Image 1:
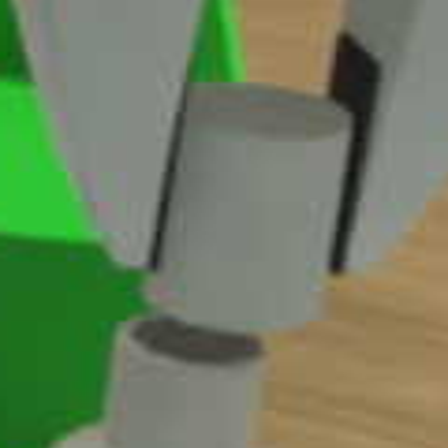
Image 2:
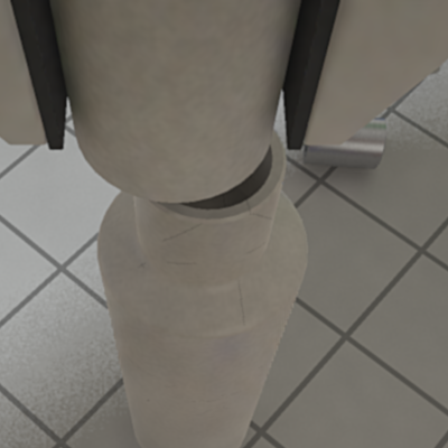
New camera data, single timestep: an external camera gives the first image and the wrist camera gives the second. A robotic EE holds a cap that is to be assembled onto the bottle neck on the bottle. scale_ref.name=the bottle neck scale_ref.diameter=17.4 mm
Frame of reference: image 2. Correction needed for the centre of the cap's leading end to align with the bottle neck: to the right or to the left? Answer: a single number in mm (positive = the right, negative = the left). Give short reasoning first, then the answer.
Leading end at (173, 122), bottle neck at (208, 156)
Gap along the axis ≈ 4.8 mm
Pushed straight on, it lands at (173, 155)
Its miss has a component of 34.7 px to the left
Scale that way ≈ 9.0 px/mm
Offset = 34.7 / 9.0 = 3.9 mm
=> +3.9
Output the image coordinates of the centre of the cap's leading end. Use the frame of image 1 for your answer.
(230, 301)
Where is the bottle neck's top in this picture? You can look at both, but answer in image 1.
(192, 339)
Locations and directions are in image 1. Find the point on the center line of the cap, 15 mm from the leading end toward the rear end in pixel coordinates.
(250, 175)
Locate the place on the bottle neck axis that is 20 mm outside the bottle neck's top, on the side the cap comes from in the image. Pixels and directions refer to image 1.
(219, 172)
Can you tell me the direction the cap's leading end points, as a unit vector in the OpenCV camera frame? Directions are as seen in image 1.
[-0.07, 0.85, 0.52]
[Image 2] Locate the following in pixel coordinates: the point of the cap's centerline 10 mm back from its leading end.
(174, 35)
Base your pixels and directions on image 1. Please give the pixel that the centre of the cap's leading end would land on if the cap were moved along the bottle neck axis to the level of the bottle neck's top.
(224, 340)
